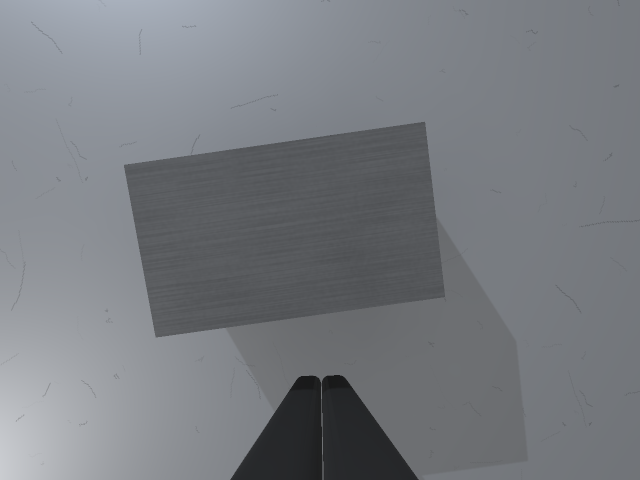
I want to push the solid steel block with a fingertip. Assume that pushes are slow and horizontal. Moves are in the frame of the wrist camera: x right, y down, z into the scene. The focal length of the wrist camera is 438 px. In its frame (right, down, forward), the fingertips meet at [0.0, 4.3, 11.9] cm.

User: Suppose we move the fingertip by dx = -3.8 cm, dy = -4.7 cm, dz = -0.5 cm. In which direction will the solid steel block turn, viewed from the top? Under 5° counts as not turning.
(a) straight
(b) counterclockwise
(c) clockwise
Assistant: c
